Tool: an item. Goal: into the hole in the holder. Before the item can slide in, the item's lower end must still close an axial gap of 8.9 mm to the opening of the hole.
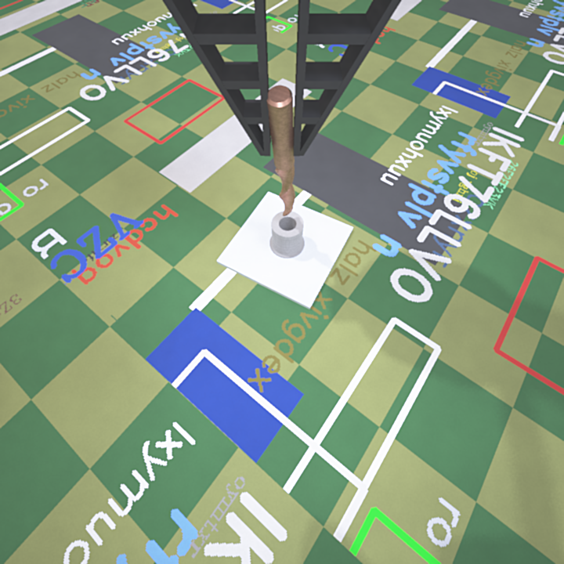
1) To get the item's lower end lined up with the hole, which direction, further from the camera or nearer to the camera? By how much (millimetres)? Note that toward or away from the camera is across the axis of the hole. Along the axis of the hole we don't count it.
3 mm nearer
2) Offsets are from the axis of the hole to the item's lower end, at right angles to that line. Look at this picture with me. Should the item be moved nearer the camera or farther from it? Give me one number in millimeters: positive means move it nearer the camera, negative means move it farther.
+3 mm
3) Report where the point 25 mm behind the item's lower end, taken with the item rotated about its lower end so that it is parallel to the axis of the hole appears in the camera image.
(288, 181)
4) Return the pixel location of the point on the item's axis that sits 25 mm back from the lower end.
(286, 189)
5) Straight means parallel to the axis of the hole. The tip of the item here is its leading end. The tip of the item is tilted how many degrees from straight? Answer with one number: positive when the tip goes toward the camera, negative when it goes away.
-12.3°
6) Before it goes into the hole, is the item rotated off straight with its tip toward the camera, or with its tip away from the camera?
It's rotated with its tip away from the camera.
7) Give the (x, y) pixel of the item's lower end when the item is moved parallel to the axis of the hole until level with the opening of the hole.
(287, 219)
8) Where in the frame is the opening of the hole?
(287, 223)
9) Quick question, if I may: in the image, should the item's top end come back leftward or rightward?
It should come back 2.9° rightward.
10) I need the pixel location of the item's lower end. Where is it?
(288, 210)
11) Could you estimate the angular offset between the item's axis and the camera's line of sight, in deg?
28.0
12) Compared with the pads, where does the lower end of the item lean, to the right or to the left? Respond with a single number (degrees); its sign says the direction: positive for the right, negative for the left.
+3.3
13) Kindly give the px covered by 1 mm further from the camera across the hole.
1.2
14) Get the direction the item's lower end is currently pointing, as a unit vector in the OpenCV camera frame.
[0.06, 0.25, 0.97]
